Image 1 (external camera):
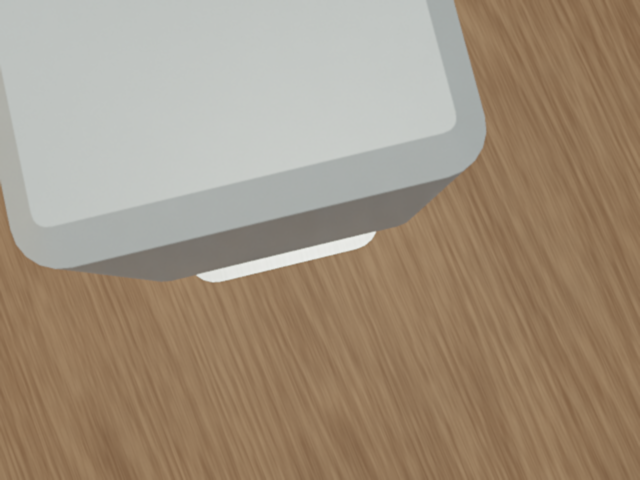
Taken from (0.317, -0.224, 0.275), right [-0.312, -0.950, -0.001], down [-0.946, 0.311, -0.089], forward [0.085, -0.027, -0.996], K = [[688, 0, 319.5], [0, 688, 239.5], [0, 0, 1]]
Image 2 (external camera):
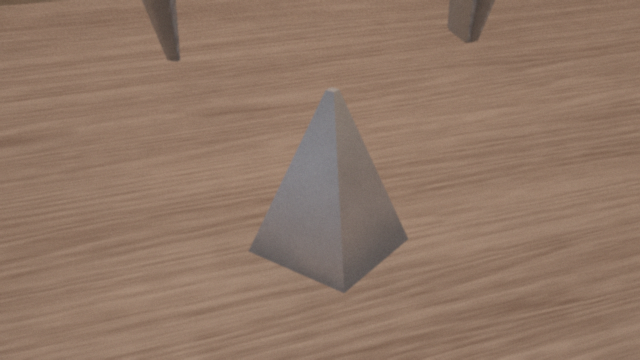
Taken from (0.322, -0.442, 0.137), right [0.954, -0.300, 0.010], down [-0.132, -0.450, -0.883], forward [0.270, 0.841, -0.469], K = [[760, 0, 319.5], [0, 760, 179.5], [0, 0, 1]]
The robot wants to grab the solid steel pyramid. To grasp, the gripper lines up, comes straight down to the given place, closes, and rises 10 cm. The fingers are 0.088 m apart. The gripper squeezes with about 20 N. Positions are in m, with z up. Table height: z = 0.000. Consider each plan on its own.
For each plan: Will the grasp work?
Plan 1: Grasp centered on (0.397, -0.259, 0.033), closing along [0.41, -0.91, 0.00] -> Yes
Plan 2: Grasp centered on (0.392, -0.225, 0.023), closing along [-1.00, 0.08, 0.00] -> No
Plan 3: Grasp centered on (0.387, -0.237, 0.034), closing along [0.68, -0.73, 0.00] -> Yes
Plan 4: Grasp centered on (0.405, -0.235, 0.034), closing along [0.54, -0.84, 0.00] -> No
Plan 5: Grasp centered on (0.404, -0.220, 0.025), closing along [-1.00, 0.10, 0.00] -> No
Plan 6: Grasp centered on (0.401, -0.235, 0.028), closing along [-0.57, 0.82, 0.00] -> Yes
